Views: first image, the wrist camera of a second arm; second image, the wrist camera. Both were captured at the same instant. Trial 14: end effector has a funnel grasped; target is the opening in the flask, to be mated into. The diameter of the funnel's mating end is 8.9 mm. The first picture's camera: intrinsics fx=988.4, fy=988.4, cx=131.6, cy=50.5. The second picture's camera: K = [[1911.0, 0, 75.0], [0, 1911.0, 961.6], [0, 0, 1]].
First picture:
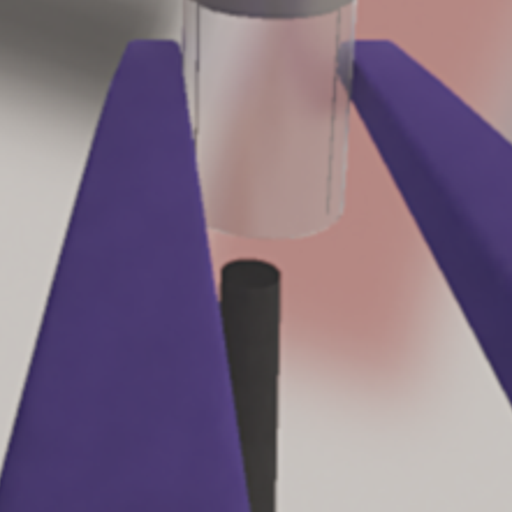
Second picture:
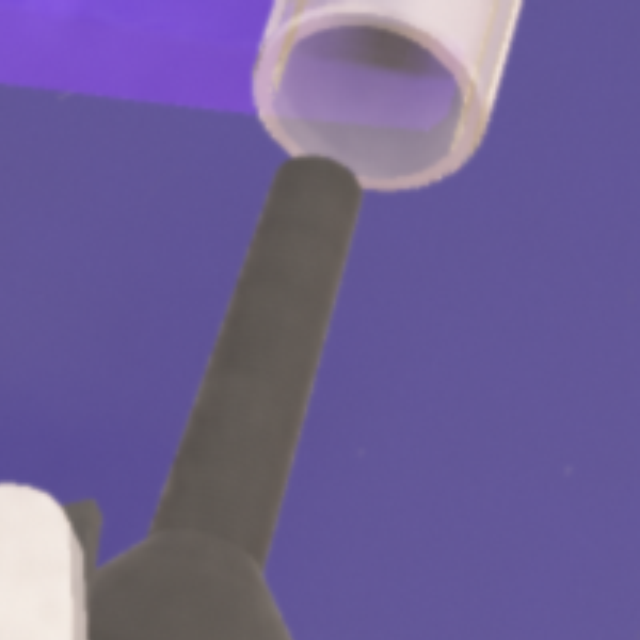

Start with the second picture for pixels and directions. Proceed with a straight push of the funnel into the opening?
Yes. It's lined up and straight, so slide it straight in.
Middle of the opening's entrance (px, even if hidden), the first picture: [260, 204]
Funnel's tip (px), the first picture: [250, 272]
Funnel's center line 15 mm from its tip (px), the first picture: [246, 384]
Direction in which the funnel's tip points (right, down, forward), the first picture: [0.00, -0.96, -0.28]
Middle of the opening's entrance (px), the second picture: [367, 105]
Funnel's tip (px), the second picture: [317, 188]
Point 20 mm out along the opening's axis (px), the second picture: [304, 311]
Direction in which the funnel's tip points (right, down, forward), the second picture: [0.28, -0.91, 0.30]
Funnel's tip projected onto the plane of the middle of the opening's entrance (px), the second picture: [342, 110]
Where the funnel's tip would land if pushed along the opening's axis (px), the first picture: [253, 210]
